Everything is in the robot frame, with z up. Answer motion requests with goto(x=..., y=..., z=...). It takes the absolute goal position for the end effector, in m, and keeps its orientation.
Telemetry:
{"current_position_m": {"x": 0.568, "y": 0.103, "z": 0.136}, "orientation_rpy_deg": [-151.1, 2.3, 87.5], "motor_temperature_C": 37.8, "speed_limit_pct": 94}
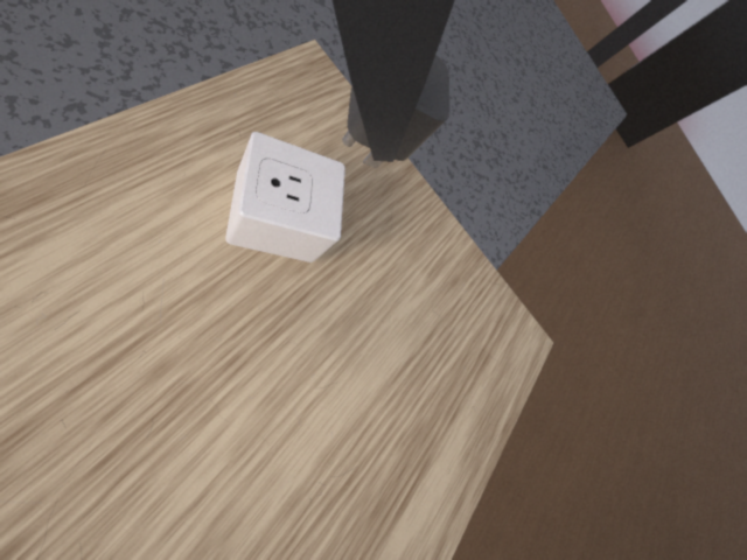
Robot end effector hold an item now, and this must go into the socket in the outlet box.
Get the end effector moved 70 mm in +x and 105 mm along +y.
goto(x=0.638, y=0.208, z=0.136)

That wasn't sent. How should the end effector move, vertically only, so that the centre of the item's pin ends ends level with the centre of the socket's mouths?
goto(x=0.568, y=0.103, z=0.062)
